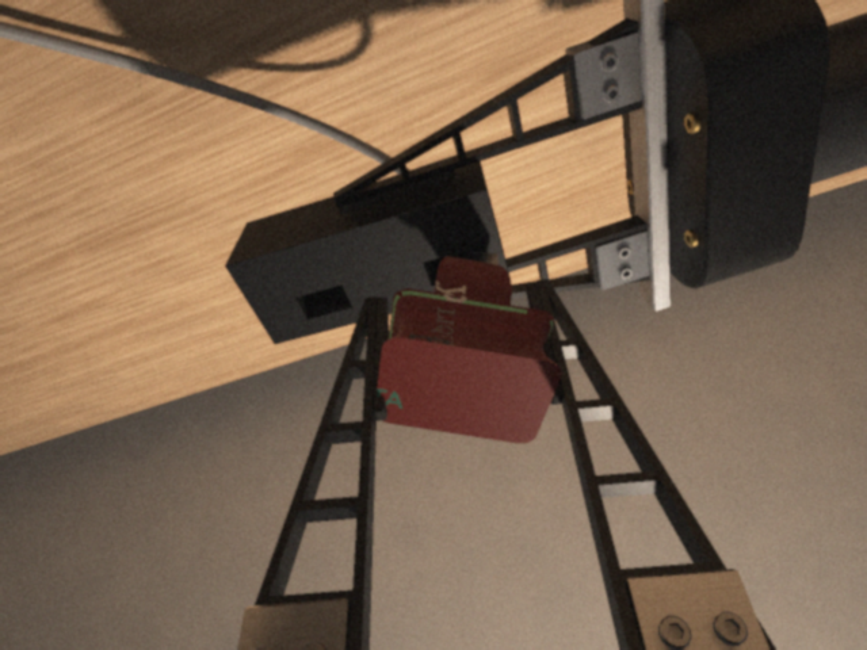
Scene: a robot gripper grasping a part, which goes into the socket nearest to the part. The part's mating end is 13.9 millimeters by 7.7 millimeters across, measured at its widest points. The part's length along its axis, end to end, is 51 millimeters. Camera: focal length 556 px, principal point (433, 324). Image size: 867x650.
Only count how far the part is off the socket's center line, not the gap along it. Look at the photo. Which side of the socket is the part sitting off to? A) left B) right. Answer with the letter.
B

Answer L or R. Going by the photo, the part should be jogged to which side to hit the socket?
L

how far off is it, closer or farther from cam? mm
closer, 3 mm

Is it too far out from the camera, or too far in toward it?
Too far in toward the camera, 3 mm.

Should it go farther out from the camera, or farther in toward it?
Farther out from the camera, 3 mm.

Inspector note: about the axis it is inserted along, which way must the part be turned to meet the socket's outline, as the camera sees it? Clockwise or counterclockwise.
counterclockwise

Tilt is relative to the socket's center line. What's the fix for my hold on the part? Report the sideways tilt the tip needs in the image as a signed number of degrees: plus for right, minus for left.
-6.0°

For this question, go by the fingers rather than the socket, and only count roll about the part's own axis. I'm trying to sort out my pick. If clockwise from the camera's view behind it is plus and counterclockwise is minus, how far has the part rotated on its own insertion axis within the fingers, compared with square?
14.4°

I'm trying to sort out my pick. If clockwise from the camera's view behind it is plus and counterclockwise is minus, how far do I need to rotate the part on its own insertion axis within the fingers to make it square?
-14.4°
